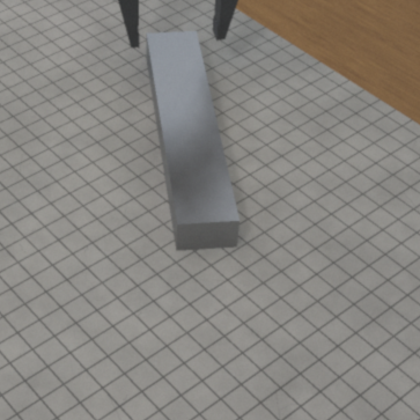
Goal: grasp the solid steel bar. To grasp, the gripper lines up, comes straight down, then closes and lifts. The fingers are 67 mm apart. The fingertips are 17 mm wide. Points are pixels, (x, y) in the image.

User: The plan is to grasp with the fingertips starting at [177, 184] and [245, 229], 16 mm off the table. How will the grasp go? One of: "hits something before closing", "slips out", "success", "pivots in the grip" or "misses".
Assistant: hits something before closing
